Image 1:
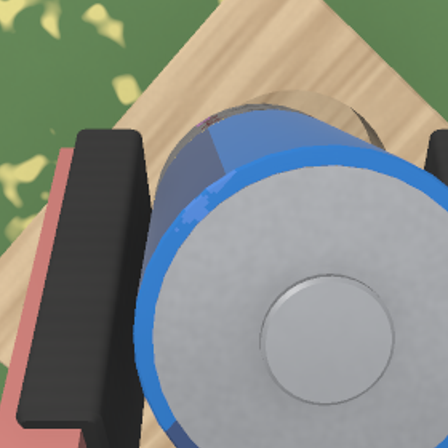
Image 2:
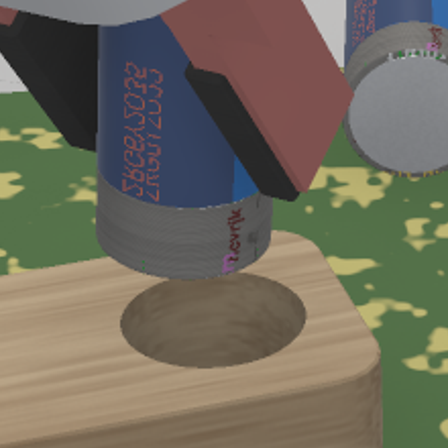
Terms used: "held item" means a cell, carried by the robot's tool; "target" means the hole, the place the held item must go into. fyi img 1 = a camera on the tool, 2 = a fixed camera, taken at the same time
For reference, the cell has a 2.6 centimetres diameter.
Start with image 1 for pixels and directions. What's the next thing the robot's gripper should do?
Swing the cell's rear end 5° left, pivoting on its tip. Move the cell 5 mm right. Then push it straight in.
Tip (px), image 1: (259, 209)
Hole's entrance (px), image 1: (292, 192)
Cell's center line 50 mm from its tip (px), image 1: (325, 337)
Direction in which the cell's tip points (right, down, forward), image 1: [-0.09, -0.24, 0.97]
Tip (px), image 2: (183, 234)
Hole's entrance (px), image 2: (213, 318)
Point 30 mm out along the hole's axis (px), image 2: (202, 140)
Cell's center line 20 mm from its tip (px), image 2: (187, 116)
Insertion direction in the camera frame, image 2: [0.06, 0.86, 0.50]
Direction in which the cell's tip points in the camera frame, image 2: [-0.03, 0.85, 0.53]
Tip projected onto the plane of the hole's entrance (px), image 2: (188, 310)
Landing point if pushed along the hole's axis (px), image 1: (260, 191)
